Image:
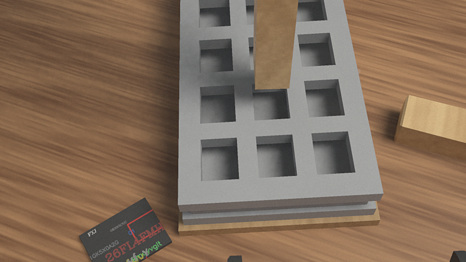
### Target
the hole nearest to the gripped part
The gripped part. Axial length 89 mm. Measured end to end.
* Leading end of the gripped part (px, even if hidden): (270, 74)
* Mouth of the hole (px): (270, 100)
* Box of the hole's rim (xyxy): [251, 82, 290, 120]
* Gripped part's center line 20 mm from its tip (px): (272, 39)
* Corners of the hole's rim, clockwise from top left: (251, 84), (286, 82), (290, 118), (254, 120)
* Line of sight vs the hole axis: 35°
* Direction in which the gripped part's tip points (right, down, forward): [0.02, 0.58, 0.81]
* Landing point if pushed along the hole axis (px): (270, 90)
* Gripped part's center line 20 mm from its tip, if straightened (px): (271, 42)
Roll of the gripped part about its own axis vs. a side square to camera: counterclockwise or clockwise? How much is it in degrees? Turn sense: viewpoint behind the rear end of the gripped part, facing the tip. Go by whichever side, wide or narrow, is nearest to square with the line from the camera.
6° counterclockwise
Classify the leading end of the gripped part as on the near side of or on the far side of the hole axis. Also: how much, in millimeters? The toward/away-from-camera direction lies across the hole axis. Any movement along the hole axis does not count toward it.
5.2 mm to the far side
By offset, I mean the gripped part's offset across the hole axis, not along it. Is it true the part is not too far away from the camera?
No
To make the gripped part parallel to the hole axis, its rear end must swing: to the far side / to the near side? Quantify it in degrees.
4° to the near side
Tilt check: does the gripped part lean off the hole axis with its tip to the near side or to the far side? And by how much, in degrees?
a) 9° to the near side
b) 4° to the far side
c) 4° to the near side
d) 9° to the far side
c
